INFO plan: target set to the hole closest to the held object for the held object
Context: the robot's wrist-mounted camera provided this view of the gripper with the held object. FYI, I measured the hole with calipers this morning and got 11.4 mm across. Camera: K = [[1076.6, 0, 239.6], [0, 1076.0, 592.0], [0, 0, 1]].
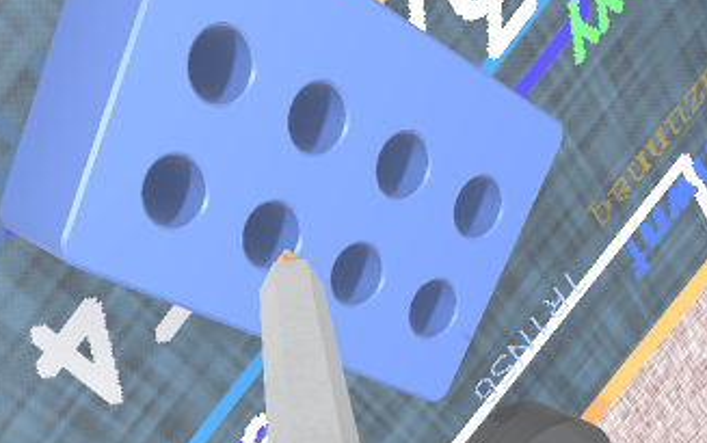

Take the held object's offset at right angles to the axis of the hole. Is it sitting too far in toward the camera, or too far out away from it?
Too far in toward the camera

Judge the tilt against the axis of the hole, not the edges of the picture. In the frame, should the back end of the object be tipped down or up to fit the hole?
up

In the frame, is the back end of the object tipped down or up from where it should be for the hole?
down

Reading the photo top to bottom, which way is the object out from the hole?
Toward the bottom

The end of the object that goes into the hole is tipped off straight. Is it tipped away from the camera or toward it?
away

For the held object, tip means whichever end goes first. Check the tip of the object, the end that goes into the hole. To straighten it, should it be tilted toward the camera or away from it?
Toward the camera

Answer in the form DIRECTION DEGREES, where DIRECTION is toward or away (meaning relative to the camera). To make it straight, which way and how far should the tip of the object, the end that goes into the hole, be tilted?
toward 26
